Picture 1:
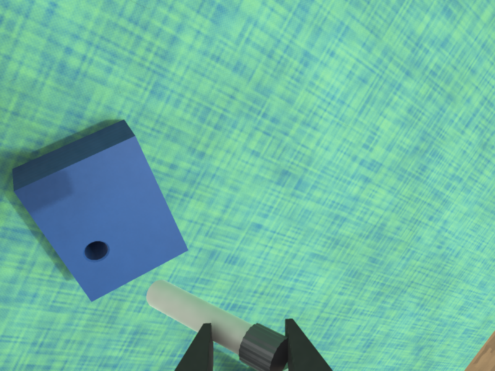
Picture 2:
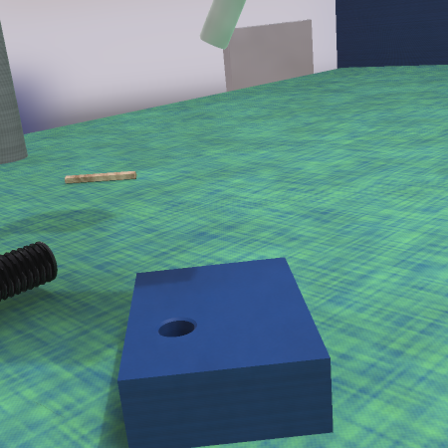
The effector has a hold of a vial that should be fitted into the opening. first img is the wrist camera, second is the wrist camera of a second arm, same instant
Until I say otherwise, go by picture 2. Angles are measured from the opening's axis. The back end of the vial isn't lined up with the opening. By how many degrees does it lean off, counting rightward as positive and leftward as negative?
+28°
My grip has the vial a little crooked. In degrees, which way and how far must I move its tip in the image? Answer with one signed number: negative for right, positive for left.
-28°
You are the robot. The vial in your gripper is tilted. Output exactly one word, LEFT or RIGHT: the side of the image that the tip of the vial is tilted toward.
LEFT
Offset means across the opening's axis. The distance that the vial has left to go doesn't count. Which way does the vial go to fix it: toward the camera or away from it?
Toward the camera, 31 mm.
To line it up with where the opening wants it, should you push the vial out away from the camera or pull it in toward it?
Pull in
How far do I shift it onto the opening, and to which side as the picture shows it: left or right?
21 mm to the left
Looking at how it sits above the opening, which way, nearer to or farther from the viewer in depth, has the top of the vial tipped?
Toward the viewer
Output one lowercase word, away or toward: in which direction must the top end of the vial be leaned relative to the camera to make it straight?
away
